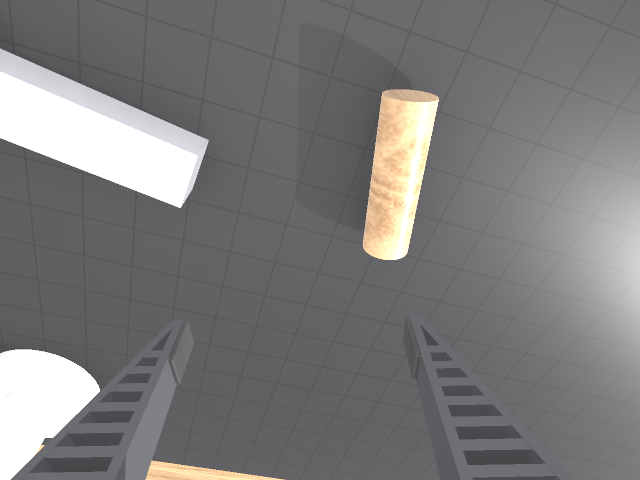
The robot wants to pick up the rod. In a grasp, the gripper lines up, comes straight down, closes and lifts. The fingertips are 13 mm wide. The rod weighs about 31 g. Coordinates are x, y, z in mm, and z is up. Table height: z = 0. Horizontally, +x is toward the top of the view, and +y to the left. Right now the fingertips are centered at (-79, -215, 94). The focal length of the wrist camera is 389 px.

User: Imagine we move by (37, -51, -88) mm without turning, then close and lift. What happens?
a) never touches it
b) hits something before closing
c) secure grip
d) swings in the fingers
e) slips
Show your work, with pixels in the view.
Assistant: Open fingertips: (313, 167) and (472, 164)
Their height above the table: 6 mm
Way in: clear.
The fingers overlap it by 21 mm from their tips.
Width at the pads: 27 mm
Once gripped, the pads press on it head-on.
Weight: about 31 g
Center of mass: (396, 179), 5 mm horizontally from the middle of where it's gripped
The pads can hold that.
Answer: c
